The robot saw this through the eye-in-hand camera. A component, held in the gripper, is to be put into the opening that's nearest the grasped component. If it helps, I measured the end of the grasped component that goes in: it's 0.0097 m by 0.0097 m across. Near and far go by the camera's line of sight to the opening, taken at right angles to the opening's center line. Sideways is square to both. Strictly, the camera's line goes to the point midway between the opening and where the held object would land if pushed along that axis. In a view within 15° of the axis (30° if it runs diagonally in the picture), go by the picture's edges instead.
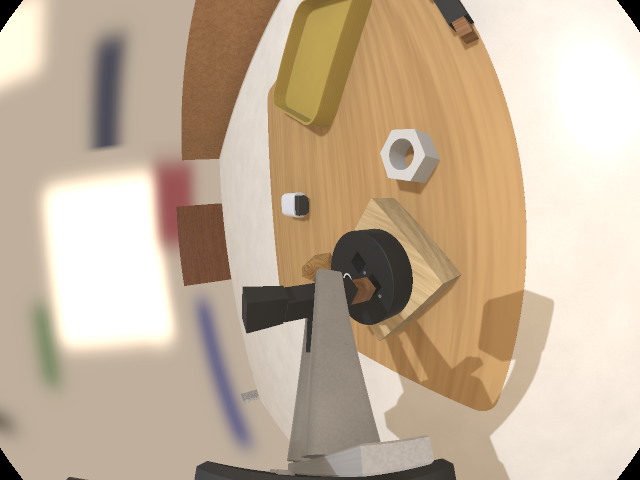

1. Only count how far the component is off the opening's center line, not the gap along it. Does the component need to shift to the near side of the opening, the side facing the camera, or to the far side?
near

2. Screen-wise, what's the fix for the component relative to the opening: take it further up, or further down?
Take it further up on the screen.

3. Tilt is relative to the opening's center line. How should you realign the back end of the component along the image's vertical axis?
Tilt it down

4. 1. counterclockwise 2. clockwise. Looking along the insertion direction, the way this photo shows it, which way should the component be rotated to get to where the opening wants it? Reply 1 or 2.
2

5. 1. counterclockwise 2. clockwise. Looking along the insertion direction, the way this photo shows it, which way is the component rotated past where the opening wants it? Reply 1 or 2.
1
